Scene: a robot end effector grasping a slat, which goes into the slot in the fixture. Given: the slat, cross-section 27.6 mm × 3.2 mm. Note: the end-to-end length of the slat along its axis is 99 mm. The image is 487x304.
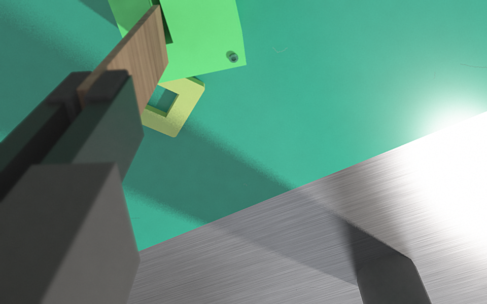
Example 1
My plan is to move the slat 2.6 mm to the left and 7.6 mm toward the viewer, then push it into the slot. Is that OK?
No. Tilt the slat's back end 8° to the right and 6° away from the viewer, pivoting on its leading end. Roll it 7° anticlockwise, as seen from its back end. Then make that move, and push it straight in.
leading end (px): (160, 34)
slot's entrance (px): (159, 15)
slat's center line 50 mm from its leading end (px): (135, 72)
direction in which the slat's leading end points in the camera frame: [0.04, -0.51, 0.86]
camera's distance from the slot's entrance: 22.7 cm
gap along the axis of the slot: 3.3 mm
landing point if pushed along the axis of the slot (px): (161, 31)
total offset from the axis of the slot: 8.0 mm
